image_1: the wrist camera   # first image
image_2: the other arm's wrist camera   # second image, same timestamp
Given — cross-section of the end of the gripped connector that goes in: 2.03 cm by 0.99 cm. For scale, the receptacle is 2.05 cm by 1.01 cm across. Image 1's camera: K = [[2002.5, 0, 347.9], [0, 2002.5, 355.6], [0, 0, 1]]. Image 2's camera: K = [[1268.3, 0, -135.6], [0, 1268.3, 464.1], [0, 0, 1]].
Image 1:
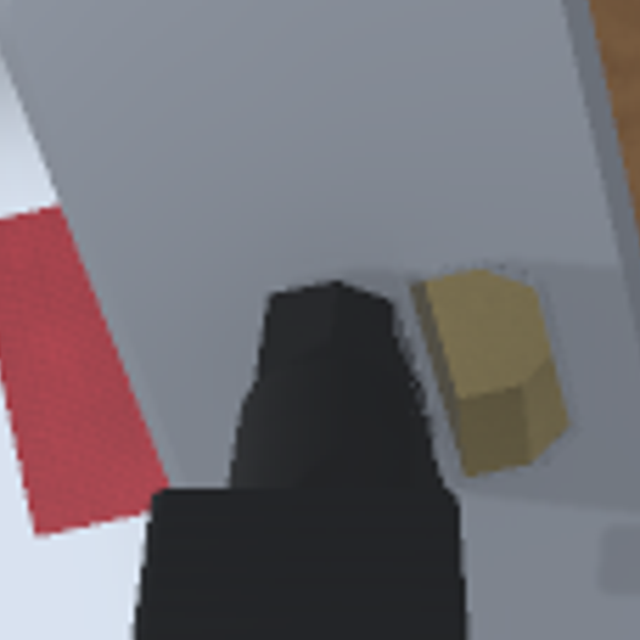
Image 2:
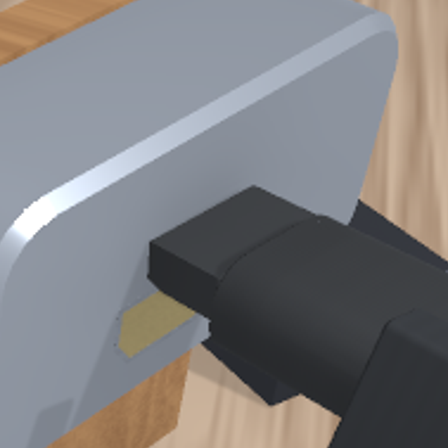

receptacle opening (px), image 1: (495, 371)
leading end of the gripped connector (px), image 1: (359, 376)
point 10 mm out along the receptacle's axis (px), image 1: (502, 439)
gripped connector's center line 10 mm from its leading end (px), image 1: (352, 453)
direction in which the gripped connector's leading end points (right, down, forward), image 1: [0.06, -0.60, 0.79]
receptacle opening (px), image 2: (167, 309)
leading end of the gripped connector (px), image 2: (198, 242)
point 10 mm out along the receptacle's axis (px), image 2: (221, 342)
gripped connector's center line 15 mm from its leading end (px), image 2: (283, 287)
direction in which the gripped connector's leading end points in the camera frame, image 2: [-0.59, -0.51, 0.63]
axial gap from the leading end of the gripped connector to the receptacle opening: 1.1 mm
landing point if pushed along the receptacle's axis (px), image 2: (192, 238)
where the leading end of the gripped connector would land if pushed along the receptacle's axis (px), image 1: (359, 369)
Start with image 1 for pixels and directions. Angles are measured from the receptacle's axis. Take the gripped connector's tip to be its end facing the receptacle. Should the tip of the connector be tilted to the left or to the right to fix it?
The tip should be tilted to the left.
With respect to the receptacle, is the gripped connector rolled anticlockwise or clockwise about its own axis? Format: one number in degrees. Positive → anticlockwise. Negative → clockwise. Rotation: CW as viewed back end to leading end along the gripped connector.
1
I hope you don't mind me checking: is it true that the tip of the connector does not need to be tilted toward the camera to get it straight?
Yes
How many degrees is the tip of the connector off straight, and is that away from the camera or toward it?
4°, toward the camera
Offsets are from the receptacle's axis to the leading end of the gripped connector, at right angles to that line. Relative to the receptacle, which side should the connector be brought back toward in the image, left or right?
Right
